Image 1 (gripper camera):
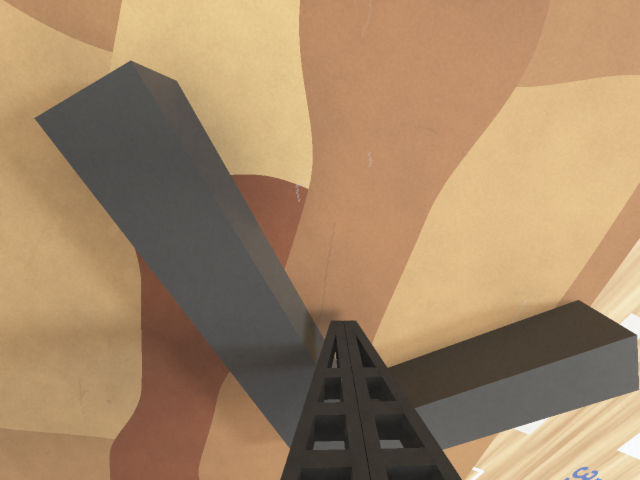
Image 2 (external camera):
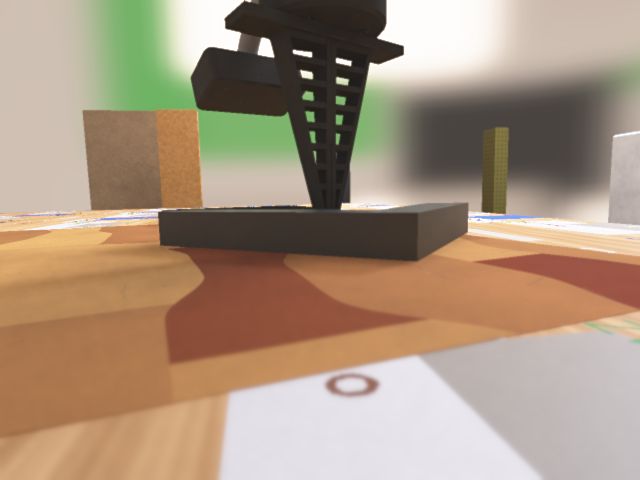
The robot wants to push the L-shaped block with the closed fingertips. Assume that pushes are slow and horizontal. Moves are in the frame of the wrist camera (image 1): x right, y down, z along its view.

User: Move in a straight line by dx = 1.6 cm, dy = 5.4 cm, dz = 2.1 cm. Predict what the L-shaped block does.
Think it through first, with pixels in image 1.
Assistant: The push goes from (343, 328) to (375, 434).
In image 1, it goes mostly down.
The center of mass is at (352, 348).
The push's line passes through the center of mass.
Pushing down, through the center of mass, slides it with almost no turn.
Answer: It slides along with almost no turn.

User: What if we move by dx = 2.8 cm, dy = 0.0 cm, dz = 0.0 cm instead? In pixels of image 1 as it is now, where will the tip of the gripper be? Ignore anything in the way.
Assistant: (419, 328)

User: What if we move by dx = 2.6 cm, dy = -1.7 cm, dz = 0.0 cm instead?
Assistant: (412, 282)
